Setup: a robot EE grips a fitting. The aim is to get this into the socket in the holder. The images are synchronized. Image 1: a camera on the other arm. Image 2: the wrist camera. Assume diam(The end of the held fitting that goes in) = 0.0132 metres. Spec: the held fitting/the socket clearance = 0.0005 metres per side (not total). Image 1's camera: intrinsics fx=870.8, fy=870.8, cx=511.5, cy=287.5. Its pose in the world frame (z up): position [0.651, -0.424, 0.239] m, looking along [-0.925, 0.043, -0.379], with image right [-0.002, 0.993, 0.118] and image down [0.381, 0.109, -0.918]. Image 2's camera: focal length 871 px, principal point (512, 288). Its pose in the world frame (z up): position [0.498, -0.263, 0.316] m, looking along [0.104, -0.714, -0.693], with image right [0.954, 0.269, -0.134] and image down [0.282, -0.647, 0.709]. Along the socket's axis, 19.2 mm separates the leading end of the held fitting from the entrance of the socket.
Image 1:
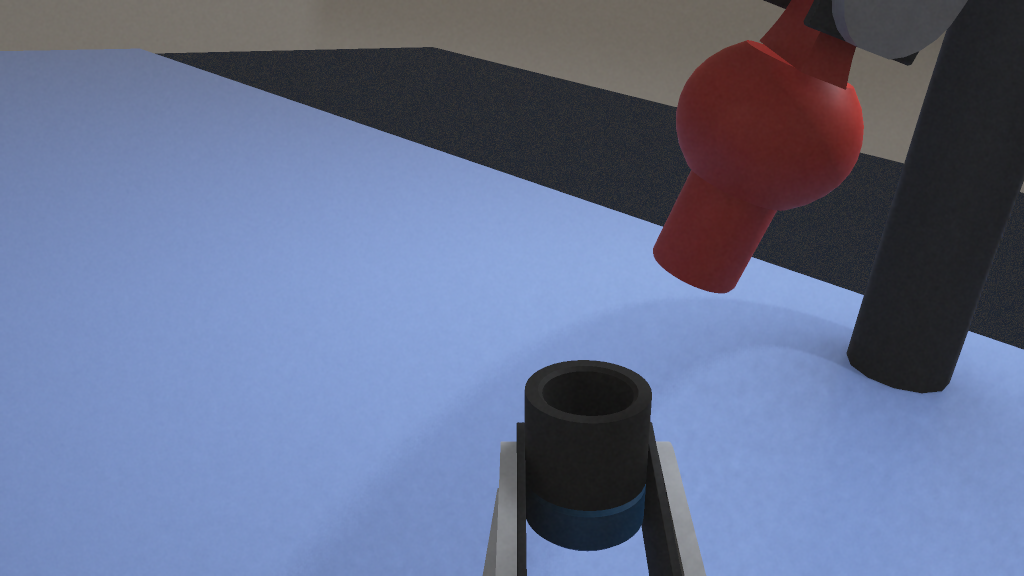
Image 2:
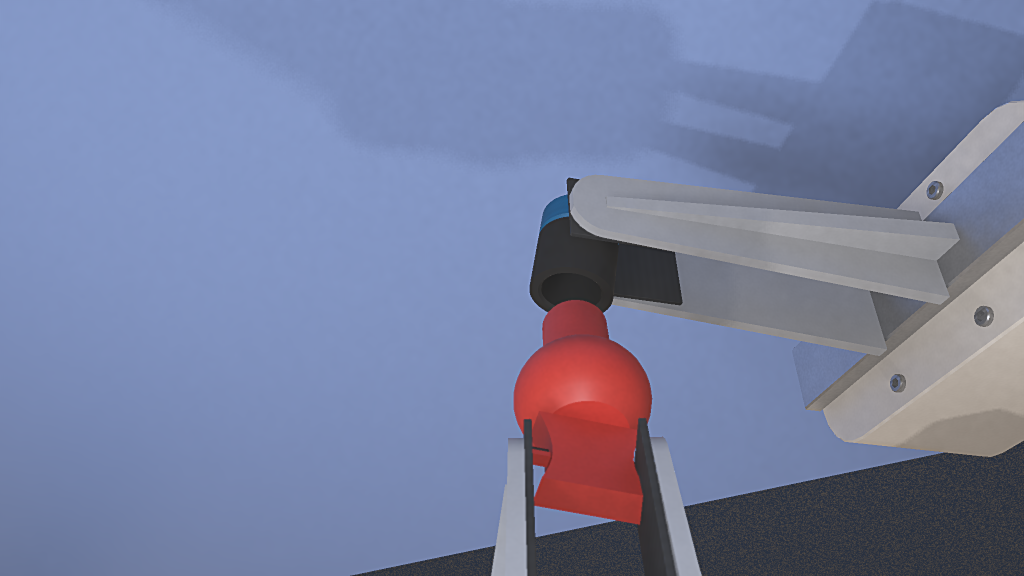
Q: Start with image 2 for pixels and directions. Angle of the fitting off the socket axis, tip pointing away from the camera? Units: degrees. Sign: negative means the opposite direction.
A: 20
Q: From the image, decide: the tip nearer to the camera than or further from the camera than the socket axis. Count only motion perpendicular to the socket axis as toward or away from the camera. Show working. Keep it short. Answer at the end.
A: Image 2: tip at (574, 325), socket at (571, 294)
Image 1: tip at (692, 270), socket at (588, 389)
Let g be the gap along the axis, d the offset away from image 2's camera, and s the offset to the right in image 2
s ≈ 1.7 mm
In image 2 it looks 6.2 mm out along the axis: 0.8 g + 0.6 d = 6.2
In image 1 it looks 14.7 mm across the axis (right is positive): -0.95 d + 0.32 s = 14.7
Solving: g = 18.9 mm, d = -14.9 mm
So: Nearer
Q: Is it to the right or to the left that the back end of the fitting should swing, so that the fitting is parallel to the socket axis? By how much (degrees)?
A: 8° left
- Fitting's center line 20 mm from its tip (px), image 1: (755, 147)
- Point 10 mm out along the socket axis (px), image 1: (590, 331)
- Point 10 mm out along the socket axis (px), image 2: (565, 329)
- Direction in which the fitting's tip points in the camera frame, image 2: [0.00, -0.55, 0.83]
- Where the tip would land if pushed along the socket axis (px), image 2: (584, 253)
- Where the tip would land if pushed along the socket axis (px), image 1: (682, 383)
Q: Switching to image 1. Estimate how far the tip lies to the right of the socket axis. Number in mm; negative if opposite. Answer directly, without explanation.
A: 14.5
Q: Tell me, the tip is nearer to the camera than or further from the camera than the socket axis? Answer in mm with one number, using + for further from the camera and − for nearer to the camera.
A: 4.1
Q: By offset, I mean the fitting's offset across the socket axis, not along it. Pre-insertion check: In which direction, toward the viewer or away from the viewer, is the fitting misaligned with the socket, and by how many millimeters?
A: Away from the viewer, 4.1 mm
